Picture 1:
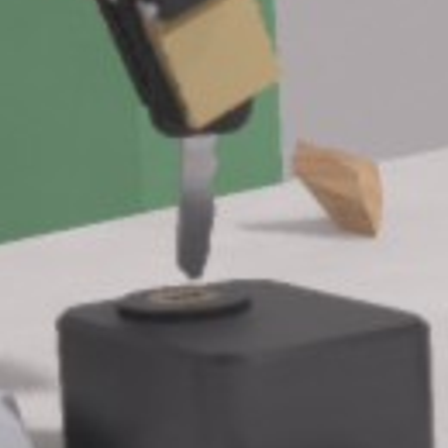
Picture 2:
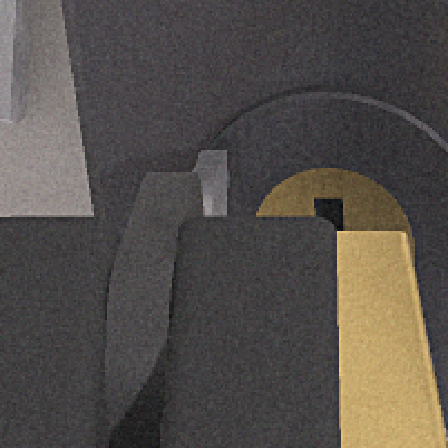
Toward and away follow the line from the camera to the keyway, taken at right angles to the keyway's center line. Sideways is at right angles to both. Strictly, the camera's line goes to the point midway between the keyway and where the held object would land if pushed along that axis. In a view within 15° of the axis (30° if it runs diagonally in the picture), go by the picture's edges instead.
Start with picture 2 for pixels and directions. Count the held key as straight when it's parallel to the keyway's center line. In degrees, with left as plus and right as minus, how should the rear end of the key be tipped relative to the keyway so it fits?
+8°
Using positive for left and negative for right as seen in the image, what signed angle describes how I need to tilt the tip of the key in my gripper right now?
-8°
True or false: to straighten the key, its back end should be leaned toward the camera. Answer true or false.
false
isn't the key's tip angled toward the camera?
no
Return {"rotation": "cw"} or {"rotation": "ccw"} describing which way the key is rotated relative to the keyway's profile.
{"rotation": "cw"}
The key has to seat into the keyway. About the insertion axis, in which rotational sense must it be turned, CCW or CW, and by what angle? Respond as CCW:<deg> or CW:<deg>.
CCW:4
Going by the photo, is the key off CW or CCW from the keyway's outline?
It's off 4° CW.
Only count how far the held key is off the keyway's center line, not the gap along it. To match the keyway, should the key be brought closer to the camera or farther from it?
Farther
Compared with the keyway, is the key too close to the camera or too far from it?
Too close
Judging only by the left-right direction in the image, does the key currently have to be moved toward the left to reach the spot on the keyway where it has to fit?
No
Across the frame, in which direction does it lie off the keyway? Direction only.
left
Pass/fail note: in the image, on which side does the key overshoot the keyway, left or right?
Left
